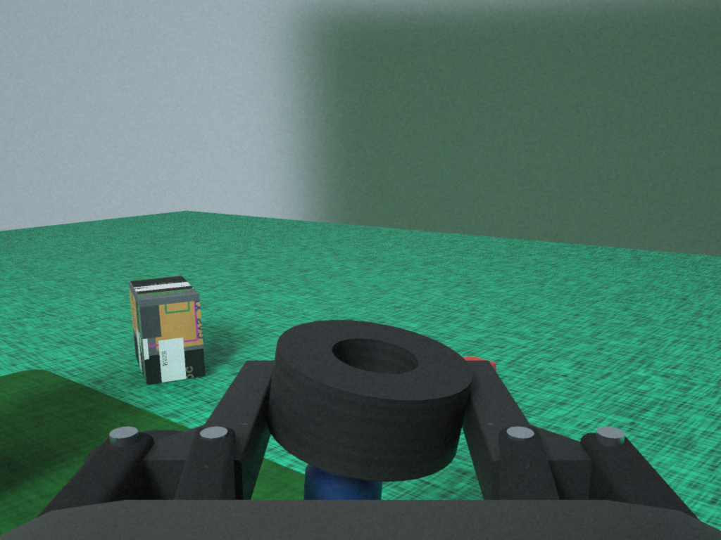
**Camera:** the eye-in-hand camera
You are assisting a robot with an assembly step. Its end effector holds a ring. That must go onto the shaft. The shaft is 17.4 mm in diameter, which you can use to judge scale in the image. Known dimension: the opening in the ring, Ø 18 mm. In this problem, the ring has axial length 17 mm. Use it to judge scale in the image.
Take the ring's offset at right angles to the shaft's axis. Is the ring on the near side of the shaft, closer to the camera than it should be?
Yes

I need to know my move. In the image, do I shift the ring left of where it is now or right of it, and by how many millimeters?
Left of it, 3.3 mm

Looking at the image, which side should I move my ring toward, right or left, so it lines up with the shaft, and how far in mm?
Left, 3.3 mm

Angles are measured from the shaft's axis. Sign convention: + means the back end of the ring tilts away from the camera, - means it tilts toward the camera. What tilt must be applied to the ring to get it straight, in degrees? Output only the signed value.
+7

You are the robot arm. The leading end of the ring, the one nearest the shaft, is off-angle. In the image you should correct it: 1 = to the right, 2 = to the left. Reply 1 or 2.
1

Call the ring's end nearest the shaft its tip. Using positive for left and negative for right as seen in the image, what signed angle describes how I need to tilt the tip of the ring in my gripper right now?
-5°
